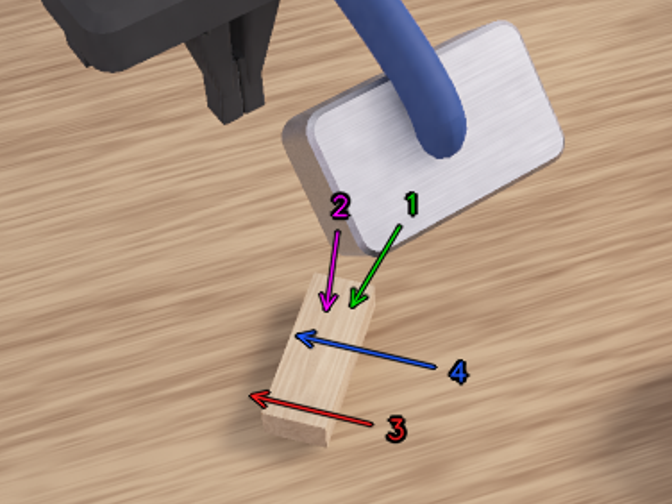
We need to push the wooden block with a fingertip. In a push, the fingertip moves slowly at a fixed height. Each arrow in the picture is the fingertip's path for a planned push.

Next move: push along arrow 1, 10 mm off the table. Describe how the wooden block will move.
It slides along with almost no turn.
